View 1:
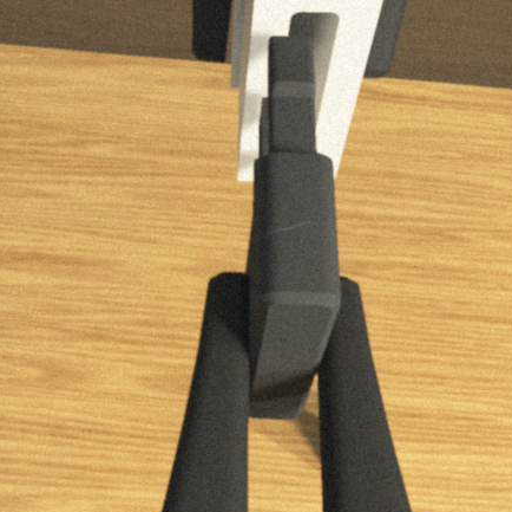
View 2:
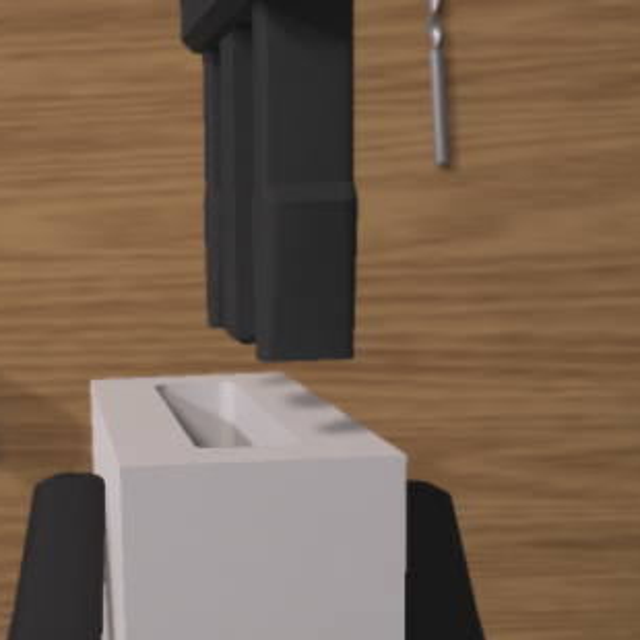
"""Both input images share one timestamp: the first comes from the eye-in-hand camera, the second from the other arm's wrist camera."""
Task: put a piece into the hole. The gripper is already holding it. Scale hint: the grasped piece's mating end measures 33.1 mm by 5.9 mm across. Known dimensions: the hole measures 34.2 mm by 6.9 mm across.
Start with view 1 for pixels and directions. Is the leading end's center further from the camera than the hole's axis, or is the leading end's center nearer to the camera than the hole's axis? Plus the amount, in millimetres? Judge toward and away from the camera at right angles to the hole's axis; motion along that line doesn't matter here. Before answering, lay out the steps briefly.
View 1: leading end at (279, 110), hole at (300, 96)
View 2: leading end at (270, 339), hole at (217, 410)
Let g be the gap along the axis, d the offset away from view 1's camera, and s the offset to the right in view 1
s ≈ -3.3 mm
In view 1 it looks 1.8 mm out along the axis: 0.74 g + 0.67 d + 0.01 s = 1.8
In view 2 it looks 5.0 mm out along the axis: 0.99 g + 0.14 d - 0.04 s = 5.0
Solving: g = 5.4 mm, d = -3.2 mm
So: nearer, 3.2 mm
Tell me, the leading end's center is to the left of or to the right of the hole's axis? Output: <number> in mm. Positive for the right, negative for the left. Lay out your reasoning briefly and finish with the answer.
Leading end at (279, 110), hole at (300, 96)
Gap along the axis ≈ 5.4 mm
Pushed straight in, it lands at (279, 83)
Its miss has a component of 21.3 px to the left
Scale that way ≈ 6.53 px/mm
Offset = 21.3 / 6.53 = 3.3 mm
So: -3.3
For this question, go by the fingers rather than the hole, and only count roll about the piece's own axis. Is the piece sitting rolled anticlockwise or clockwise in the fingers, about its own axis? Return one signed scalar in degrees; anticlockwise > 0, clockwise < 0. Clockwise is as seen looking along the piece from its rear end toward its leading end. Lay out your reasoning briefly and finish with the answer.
Across its leading end, its midline runs from (260, 109) to (299, 110)
Square in the fingers, that would run from (260, 109) to (299, 110)
So it's rolled about 0°
So: 0
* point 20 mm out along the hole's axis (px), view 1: (304, 201)
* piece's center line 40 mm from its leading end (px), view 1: (283, 352)
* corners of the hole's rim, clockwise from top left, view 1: (291, 11), (341, 12), (308, 164), (268, 163)
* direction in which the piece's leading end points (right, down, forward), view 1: [0.06, -0.87, 0.49]
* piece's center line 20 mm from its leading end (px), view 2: (268, 53)
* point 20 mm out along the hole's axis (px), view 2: (212, 136)
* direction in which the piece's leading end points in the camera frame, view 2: [0.04, 0.98, 0.20]
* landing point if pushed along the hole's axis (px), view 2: (271, 413)
